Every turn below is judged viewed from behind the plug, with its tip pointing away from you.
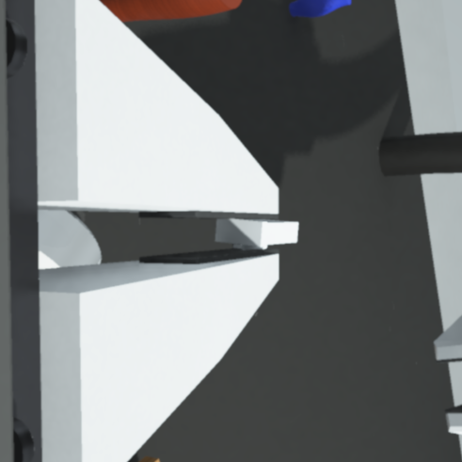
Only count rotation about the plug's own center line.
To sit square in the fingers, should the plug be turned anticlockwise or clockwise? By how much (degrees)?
anticlockwise, 6°

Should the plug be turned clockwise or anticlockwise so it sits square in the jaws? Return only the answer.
anticlockwise
